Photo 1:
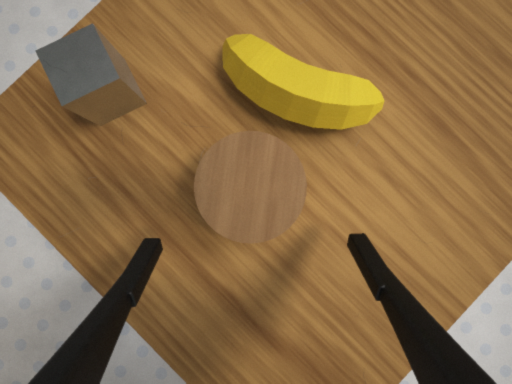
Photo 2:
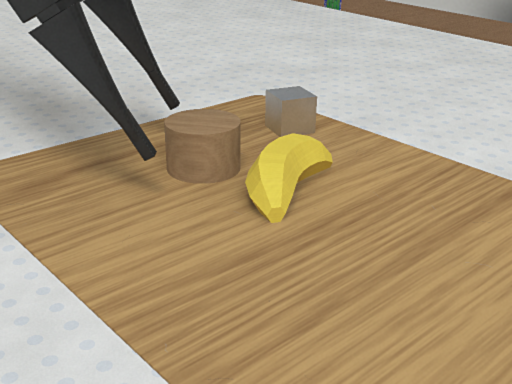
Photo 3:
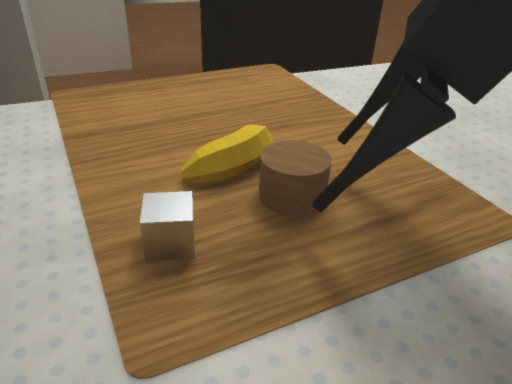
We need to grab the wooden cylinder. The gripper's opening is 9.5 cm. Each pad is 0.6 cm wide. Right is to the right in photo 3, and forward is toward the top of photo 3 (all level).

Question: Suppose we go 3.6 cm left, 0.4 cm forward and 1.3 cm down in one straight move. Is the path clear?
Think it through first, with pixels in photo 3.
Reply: Path of the gripper's tip: (330, 169) to (283, 180)
Height above the table: 3.1 cm to 1.7 cm
Nothing is in the way.
Answer: Yes
